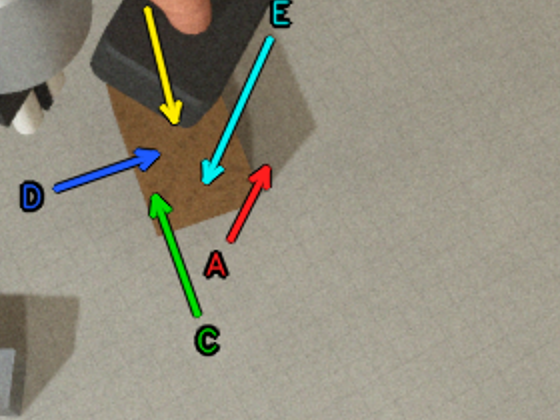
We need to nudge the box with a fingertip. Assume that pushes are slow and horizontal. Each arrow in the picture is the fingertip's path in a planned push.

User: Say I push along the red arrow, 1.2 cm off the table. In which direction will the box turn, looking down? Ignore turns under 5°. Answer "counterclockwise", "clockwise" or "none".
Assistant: counterclockwise
